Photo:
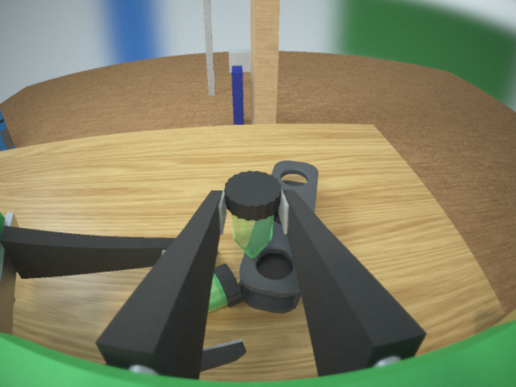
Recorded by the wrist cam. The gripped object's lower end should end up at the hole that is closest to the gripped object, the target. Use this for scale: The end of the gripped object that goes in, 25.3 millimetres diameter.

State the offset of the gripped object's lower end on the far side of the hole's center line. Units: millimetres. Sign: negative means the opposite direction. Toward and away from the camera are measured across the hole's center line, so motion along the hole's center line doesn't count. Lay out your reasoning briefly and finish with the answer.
Tip at (252, 254), hole at (274, 262)
Gap along the axis ≈ 1.5 mm
Pushed straight in, it lands at (252, 256)
Its miss has a component of 5.8 px away from the camera
Scale that way ≈ 1.15 px/mm
Offset = 5.8 / 1.15 = 5.0 mm
=> +5.0
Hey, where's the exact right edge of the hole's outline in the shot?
(293, 263)
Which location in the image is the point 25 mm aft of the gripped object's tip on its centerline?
(252, 231)
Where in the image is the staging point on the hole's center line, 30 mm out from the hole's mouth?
(277, 235)
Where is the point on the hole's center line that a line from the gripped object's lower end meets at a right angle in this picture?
(275, 261)
